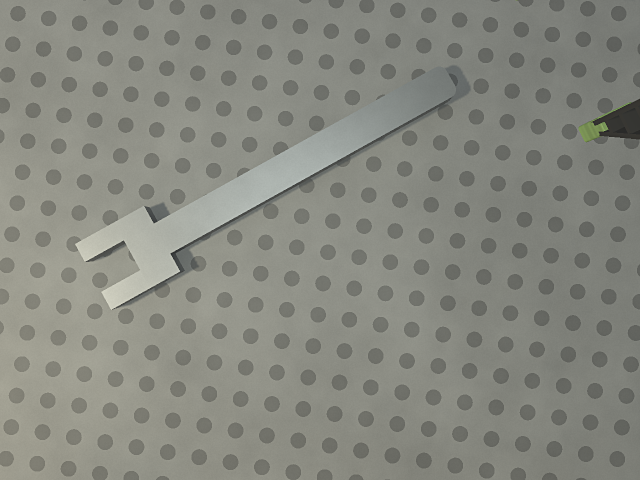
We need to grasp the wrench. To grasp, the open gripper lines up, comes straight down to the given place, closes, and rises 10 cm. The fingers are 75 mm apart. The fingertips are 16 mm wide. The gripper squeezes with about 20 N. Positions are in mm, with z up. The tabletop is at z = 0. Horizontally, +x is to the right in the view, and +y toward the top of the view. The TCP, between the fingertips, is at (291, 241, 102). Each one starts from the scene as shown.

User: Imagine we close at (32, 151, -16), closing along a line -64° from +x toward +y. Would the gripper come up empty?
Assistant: Yes.

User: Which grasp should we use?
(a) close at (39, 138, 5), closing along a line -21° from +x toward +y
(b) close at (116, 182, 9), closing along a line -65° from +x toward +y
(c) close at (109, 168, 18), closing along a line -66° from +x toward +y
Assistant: (b)

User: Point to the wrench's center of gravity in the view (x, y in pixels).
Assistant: (257, 187)

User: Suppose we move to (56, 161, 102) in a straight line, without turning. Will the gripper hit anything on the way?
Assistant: No.

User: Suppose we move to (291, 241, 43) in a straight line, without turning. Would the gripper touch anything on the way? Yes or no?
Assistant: No

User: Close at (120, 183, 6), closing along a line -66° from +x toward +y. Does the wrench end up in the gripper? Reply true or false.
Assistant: true
